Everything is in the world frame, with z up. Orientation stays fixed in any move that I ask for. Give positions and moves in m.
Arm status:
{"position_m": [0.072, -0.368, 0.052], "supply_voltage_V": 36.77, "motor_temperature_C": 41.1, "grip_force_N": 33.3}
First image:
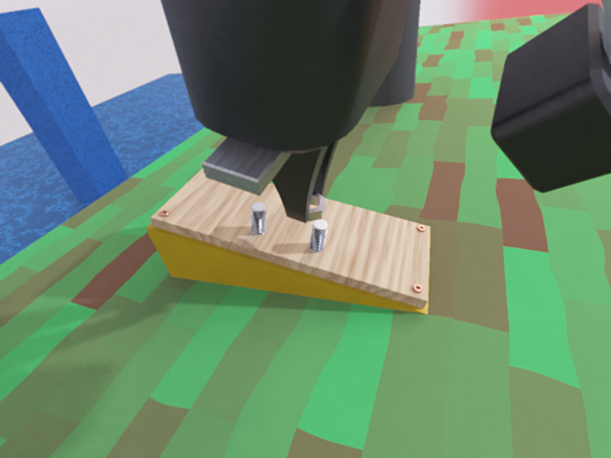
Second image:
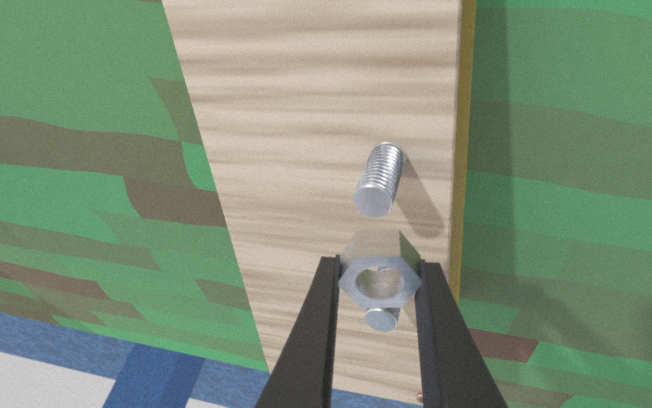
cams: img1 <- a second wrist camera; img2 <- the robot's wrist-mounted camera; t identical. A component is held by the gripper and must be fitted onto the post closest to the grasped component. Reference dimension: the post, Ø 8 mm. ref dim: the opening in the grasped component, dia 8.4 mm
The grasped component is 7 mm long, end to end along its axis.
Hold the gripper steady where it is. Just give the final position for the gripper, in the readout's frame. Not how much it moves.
[0.072, -0.368, 0.052]
